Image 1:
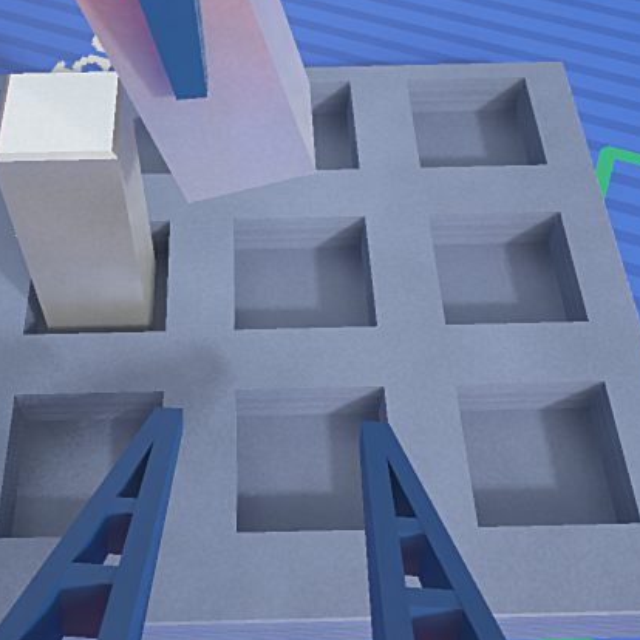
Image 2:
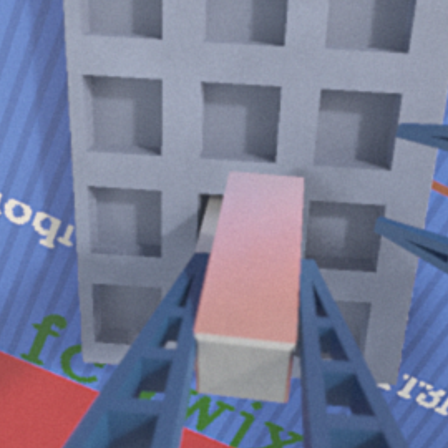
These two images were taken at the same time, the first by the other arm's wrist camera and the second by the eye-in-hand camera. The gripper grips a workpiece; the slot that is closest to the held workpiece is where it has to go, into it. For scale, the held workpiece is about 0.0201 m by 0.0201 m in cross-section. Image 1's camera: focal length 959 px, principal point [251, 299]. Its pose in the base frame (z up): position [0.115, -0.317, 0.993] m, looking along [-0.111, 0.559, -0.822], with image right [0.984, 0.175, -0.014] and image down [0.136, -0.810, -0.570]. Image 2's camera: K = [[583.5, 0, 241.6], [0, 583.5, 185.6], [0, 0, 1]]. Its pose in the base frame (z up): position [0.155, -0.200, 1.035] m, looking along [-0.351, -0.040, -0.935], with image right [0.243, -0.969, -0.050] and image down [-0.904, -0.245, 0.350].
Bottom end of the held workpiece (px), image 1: [252, 145]
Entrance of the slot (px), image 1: [302, 270]
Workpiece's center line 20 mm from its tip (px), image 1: [208, 46]
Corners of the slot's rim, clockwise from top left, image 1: [233, 219], [365, 216], [377, 326], [234, 329]
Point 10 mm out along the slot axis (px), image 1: [303, 239]
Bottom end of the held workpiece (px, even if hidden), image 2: [265, 201]
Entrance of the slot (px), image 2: [239, 123]
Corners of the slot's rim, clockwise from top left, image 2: [200, 81], [281, 86], [276, 163], [198, 158]
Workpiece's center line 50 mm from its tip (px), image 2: [245, 348]
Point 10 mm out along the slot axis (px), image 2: [237, 130]
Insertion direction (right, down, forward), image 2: [0.05, -0.35, 0.94]
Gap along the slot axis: 47 mm
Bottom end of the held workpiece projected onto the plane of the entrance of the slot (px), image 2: [266, 151]
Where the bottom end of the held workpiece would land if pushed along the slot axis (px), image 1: [255, 313]
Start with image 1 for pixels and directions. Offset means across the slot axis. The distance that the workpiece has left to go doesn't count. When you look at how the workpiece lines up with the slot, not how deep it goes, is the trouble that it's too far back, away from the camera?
No
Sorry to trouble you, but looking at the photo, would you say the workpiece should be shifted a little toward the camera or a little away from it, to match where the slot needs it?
away
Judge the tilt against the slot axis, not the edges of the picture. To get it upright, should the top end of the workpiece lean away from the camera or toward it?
toward
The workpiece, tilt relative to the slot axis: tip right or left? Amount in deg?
Right, 17 deg
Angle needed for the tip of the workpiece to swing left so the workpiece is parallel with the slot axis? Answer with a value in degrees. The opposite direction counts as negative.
17
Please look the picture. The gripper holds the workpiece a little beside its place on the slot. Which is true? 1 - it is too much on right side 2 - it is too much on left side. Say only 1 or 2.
2
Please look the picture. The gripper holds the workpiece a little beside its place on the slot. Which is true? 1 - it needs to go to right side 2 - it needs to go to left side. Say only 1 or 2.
1
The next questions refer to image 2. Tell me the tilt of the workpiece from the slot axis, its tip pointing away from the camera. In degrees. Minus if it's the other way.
-17
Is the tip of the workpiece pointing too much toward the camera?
Yes
